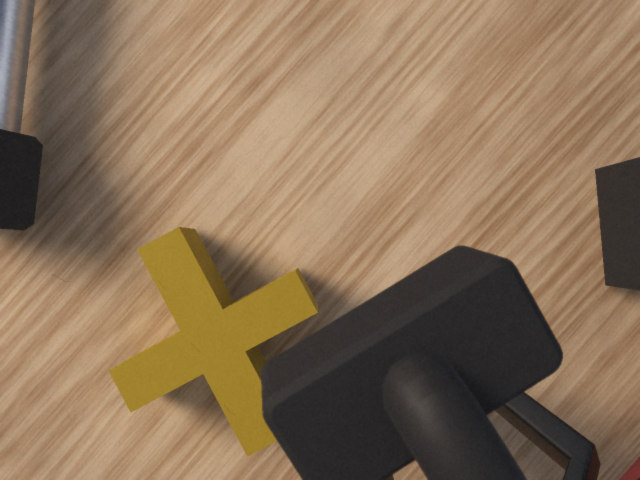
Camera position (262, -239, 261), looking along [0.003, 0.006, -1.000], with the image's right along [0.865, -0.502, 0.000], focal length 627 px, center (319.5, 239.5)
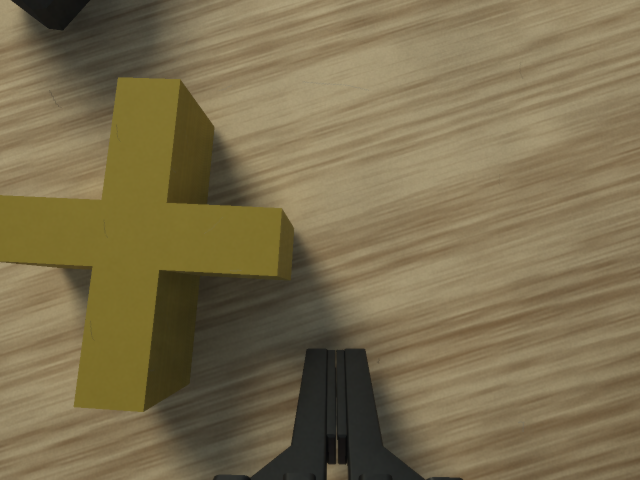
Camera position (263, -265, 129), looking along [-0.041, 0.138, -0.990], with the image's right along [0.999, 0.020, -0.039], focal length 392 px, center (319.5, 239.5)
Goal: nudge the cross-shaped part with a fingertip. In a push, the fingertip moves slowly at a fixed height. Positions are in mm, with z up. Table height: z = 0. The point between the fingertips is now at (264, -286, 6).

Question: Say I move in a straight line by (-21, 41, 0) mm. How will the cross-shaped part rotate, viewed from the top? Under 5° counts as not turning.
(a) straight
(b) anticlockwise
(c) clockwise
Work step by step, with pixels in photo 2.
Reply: The push goes from (336, 363) to (271, 228).
In photo 2, it goes mostly up.
The center of mass is at (156, 242). Projected to the push's height, it's at (169, 246).
The push's line passes right of the center of mass.
Pushing up, right of the center of mass, turns it counterclockwise.
Answer: b
